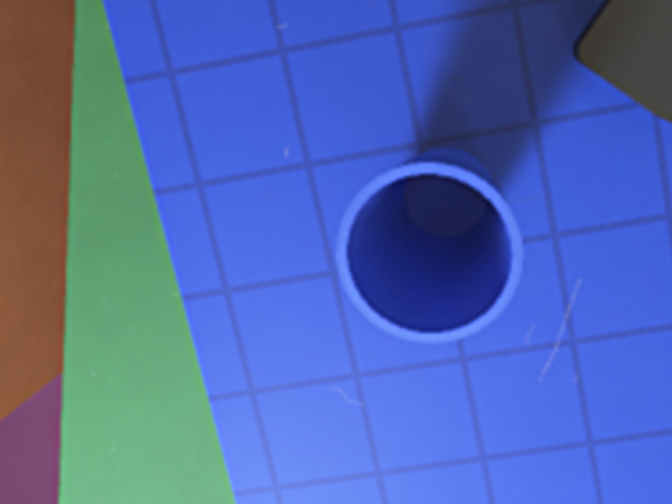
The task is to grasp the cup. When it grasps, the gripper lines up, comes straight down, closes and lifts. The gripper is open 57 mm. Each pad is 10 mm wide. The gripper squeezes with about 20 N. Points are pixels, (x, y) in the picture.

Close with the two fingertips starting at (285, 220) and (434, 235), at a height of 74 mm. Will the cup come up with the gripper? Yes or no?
Yes
